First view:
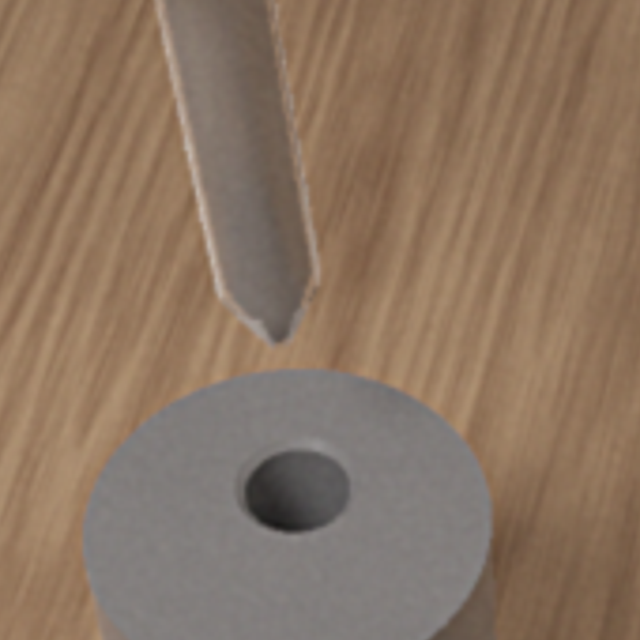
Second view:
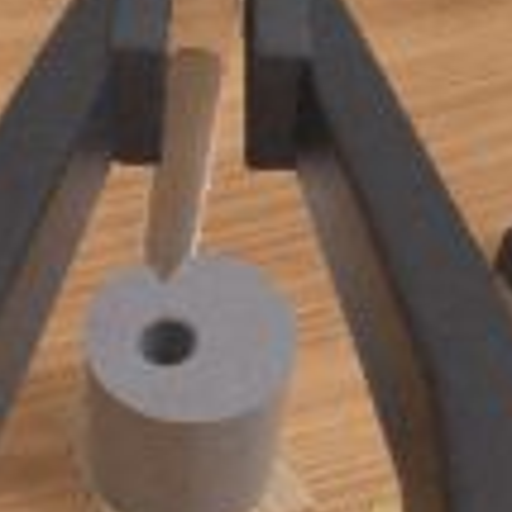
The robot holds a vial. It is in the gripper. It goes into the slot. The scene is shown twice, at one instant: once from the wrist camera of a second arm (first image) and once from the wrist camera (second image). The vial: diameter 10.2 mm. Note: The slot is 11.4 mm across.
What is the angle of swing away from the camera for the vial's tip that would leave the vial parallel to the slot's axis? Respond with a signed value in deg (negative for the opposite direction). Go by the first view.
-3

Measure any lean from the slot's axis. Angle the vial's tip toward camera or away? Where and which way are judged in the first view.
toward

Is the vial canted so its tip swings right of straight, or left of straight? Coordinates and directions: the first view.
Right

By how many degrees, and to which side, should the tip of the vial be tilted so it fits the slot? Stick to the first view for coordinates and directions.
3° to the left

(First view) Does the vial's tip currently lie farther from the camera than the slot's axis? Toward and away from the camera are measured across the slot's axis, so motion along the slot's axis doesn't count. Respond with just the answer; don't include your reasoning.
yes

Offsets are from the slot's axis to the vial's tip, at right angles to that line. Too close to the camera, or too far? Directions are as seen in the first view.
Too far.
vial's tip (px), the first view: (279, 338)
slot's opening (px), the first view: (296, 485)
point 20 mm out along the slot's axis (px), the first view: (281, 357)
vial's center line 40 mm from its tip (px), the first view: (225, 53)
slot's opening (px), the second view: (166, 339)
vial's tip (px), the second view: (162, 278)
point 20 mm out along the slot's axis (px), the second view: (169, 279)
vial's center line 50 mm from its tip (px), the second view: (192, 87)
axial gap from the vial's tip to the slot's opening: 21.2 mm
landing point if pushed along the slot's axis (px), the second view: (160, 342)
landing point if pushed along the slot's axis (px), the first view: (296, 474)

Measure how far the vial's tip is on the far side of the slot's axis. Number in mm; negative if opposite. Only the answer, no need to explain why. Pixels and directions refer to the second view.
-0.8

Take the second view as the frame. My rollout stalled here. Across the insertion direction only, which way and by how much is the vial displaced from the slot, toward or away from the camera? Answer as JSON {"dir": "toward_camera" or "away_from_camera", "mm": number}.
{"dir": "toward_camera", "mm": 0.8}
